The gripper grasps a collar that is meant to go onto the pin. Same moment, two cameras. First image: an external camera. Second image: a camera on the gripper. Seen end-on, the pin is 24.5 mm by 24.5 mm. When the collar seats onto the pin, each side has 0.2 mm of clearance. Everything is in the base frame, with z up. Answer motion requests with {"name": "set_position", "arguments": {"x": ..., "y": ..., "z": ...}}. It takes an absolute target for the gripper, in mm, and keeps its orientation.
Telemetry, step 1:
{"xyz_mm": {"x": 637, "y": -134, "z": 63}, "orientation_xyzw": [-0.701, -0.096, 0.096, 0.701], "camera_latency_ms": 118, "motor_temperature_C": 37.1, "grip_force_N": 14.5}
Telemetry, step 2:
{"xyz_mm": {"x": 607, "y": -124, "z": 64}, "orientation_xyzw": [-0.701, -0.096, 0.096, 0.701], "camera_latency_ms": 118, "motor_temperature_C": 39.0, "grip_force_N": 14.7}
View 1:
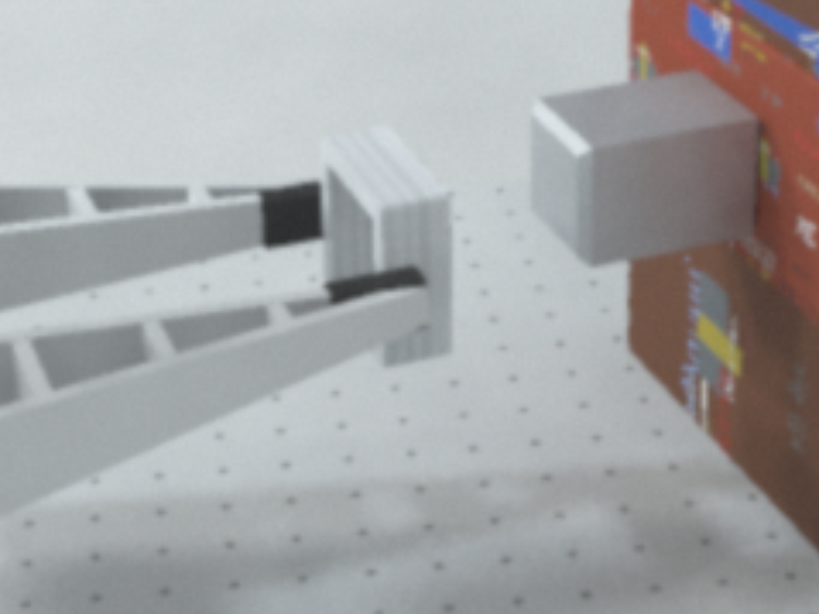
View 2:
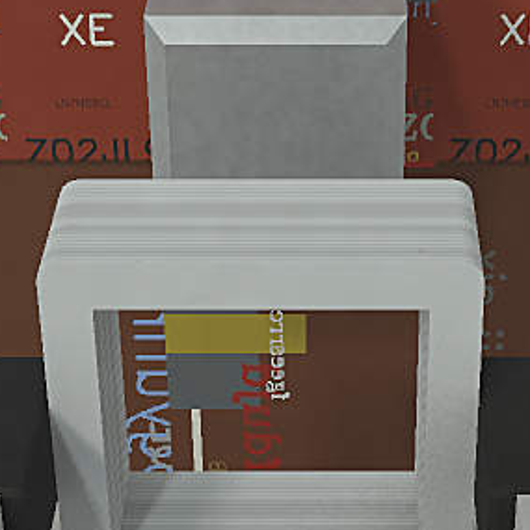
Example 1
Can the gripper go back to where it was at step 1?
{"name": "set_position", "arguments": {"x": 637, "y": -134, "z": 63}}
